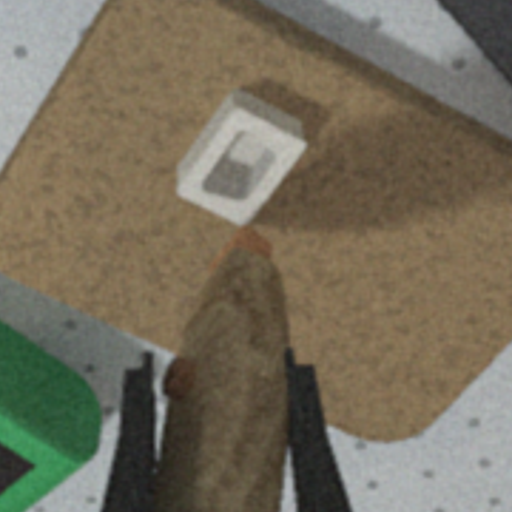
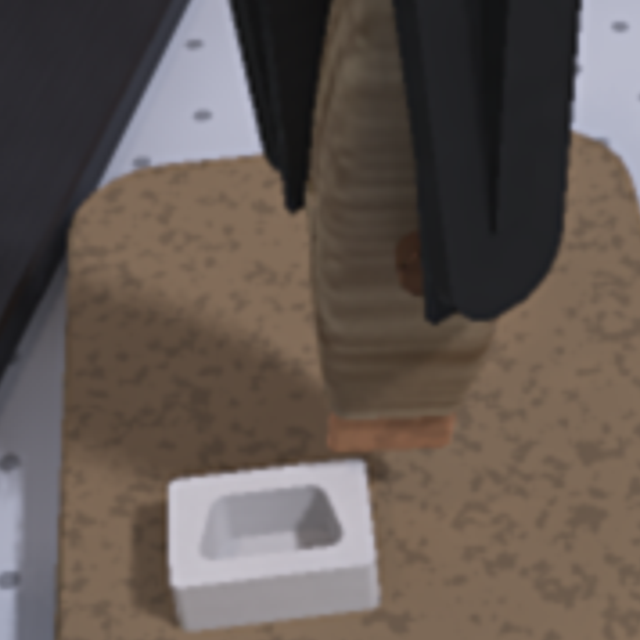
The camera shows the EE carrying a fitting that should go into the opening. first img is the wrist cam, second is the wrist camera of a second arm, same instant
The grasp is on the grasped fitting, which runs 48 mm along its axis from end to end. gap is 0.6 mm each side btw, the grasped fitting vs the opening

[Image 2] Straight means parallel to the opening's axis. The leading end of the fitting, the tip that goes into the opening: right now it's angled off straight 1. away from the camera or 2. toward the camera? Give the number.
1
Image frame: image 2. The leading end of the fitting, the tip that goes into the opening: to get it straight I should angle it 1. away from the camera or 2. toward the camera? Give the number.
2
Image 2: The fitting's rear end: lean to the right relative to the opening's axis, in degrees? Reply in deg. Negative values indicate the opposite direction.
8
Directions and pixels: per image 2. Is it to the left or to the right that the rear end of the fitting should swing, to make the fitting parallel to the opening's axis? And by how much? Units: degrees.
Left, 8 degrees
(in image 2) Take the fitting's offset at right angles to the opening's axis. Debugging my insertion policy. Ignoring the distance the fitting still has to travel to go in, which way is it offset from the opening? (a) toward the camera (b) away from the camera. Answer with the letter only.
b
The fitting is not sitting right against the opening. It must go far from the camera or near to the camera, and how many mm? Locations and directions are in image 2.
Near to the camera, by 6 mm.
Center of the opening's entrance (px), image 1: [240, 169]
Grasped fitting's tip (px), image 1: [242, 252]
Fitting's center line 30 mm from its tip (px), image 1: [221, 446]
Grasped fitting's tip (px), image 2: [385, 425]
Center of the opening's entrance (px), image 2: [270, 521]
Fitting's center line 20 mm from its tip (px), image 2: [410, 244]
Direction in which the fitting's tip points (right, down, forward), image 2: [-0.13, 0.69, 0.71]
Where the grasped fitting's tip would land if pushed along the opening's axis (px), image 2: [387, 447]
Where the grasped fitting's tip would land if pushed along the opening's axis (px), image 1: [241, 240]
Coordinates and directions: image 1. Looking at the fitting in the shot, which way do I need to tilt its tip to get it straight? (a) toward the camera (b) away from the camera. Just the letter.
b
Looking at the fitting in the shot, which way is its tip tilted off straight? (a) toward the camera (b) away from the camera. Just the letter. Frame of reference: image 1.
a
